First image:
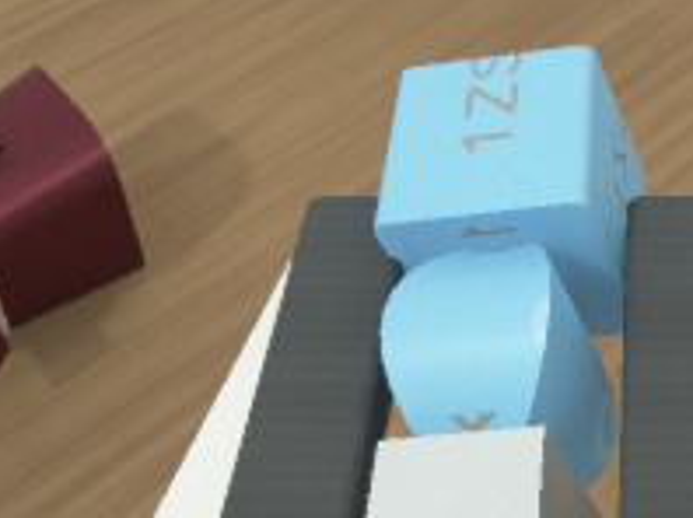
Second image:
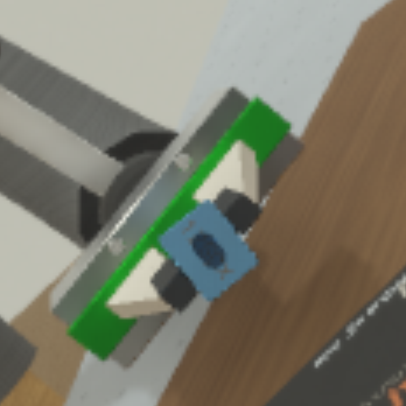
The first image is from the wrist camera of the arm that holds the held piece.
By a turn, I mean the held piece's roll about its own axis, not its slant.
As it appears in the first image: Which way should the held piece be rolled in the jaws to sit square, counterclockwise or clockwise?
clockwise
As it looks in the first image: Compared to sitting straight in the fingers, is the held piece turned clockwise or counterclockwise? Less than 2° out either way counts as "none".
counterclockwise
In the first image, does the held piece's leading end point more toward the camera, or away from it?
away
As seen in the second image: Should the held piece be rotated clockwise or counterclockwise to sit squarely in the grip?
counterclockwise
